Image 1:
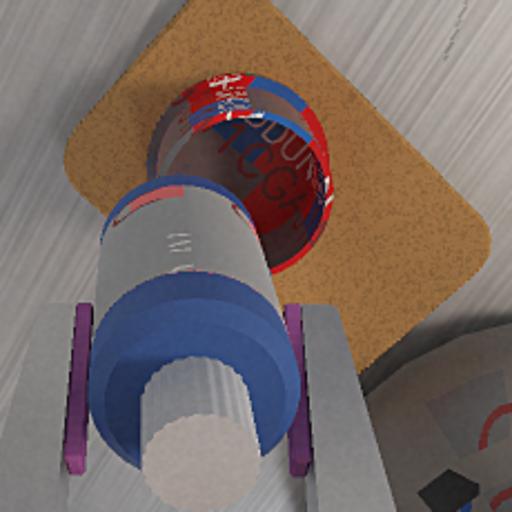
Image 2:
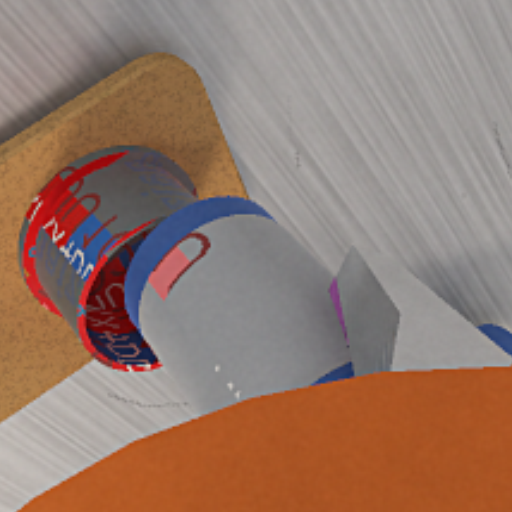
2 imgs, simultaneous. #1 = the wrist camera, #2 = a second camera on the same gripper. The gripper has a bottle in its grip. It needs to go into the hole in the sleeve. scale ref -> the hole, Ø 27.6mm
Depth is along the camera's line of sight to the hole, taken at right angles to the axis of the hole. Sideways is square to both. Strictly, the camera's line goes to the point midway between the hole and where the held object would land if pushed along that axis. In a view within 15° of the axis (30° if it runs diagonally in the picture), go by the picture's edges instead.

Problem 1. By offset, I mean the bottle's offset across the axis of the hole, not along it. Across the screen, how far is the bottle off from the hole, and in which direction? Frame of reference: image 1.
12 mm to the left

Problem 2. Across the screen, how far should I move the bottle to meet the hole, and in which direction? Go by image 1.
12 mm to the right

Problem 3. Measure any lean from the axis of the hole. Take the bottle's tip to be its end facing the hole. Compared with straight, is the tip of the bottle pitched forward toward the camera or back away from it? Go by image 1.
The tip is pitched forward toward the camera.

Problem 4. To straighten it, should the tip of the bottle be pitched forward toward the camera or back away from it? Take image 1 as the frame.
The tip should be pitched back away from the camera.

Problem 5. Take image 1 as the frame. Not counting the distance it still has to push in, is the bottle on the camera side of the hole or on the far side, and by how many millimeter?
On the far side, 3 mm.
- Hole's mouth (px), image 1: [244, 198]
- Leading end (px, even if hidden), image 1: [178, 245]
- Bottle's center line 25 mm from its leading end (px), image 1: [185, 315]
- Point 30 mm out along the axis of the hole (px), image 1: [258, 265]
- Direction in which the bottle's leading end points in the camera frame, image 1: [-0.02, -0.47, 0.88]
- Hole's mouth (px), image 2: [163, 295]
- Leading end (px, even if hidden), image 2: [197, 264]
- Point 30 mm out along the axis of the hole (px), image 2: [265, 411]
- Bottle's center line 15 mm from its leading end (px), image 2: [248, 324]
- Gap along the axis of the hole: 10 mm
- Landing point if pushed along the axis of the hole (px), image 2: [165, 231]
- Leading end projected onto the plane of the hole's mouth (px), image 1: [177, 225]
